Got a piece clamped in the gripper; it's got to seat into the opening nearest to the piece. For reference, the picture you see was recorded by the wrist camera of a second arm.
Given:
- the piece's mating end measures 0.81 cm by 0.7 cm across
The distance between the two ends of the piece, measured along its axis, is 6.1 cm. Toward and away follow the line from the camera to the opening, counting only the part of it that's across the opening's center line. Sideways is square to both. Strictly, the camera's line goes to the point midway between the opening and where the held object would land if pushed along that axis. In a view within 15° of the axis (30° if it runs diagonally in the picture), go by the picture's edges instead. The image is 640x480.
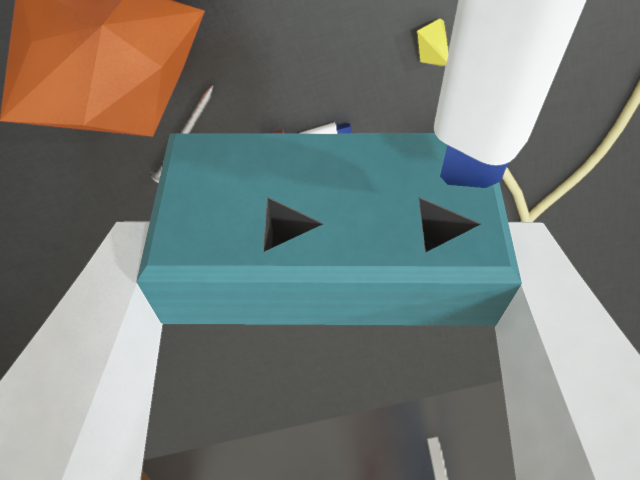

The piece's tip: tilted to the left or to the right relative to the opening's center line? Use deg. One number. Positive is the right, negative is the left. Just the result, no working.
1
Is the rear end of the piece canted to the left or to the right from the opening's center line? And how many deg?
left, 1°
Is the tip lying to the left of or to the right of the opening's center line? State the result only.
right
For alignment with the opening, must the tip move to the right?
no
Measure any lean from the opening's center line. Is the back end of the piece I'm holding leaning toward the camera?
Yes.
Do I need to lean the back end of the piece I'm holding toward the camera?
No.
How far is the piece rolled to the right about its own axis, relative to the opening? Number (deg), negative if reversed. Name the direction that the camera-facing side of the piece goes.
-38
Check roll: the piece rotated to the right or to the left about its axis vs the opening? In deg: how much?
left, 38°
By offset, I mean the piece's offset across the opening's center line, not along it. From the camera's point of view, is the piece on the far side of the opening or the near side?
The far side
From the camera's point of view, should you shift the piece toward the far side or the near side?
The near side
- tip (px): (466, 178)
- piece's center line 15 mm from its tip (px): (490, 97)
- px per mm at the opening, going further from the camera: 5.3
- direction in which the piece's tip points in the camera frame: [0.05, 0.52, 0.85]
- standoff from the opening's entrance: 7.6 mm
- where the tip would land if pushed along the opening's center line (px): (455, 210)
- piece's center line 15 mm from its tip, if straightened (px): (494, 95)
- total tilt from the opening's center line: 3°
